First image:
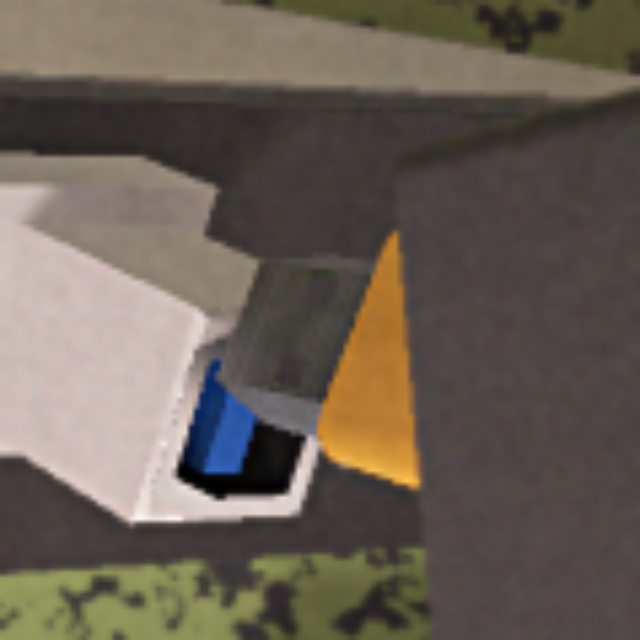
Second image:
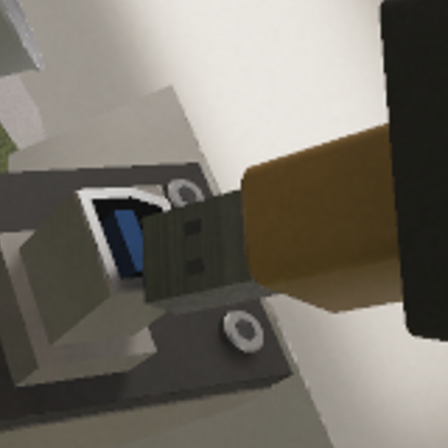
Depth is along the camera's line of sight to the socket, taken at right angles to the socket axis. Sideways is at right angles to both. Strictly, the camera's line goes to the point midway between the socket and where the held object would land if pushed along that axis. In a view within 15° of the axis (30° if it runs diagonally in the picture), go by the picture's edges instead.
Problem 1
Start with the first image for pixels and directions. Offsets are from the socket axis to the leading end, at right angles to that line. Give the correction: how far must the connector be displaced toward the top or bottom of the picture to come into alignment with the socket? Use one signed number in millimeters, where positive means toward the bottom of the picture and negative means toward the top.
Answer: +4 mm
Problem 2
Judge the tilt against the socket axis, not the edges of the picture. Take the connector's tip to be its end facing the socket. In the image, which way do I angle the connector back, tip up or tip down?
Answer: Tip up
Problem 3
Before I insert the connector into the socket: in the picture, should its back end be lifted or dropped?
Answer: Dropped
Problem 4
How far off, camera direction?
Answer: 2 mm too close to the camera.
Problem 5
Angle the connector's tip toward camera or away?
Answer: toward
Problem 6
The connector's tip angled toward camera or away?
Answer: away
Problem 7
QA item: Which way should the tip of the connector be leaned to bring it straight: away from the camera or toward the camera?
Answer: The tip should be leaned 20° toward the camera.
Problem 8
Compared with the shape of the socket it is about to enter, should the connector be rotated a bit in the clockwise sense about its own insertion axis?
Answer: No
